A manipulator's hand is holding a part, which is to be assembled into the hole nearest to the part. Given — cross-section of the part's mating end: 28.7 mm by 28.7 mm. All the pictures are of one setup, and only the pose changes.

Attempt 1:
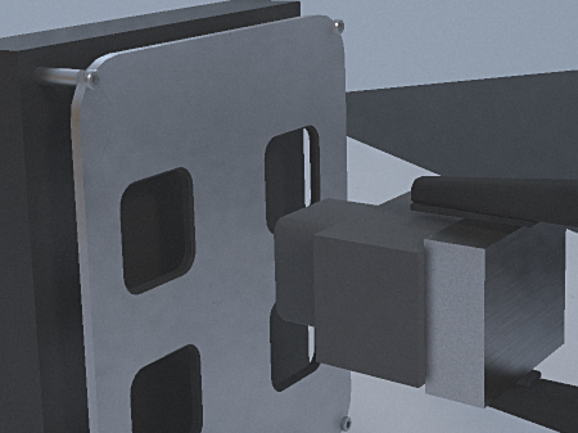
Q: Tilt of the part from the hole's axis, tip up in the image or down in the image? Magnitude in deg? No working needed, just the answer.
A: 0°
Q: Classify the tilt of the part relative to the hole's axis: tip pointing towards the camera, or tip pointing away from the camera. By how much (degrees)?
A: 0°
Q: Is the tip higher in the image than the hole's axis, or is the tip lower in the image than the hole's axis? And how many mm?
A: 0.0 mm
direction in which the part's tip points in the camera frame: [-0.74, -0.08, 0.67]

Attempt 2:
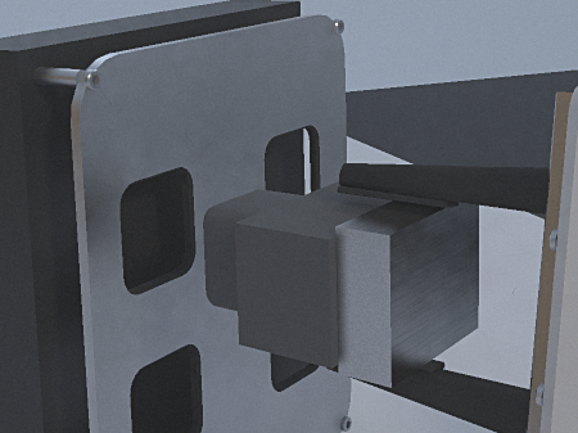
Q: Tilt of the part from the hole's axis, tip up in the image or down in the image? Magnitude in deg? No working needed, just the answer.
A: 0°
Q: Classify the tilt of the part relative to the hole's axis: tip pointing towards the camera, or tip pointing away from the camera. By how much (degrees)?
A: 0°
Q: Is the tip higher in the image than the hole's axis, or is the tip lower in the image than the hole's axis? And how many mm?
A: 0.5 mm lower
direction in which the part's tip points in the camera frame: [-0.74, -0.08, 0.67]
